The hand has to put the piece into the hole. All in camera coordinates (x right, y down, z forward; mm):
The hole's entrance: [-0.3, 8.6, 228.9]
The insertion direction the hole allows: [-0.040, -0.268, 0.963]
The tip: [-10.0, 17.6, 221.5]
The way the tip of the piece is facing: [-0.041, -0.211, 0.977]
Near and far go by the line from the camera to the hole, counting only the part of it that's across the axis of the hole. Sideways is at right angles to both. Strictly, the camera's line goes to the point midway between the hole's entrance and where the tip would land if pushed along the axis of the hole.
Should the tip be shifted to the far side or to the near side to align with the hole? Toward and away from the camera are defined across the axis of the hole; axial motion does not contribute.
Near side

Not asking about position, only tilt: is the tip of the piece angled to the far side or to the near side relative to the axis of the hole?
Far side

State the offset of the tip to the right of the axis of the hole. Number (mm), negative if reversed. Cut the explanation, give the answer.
-10
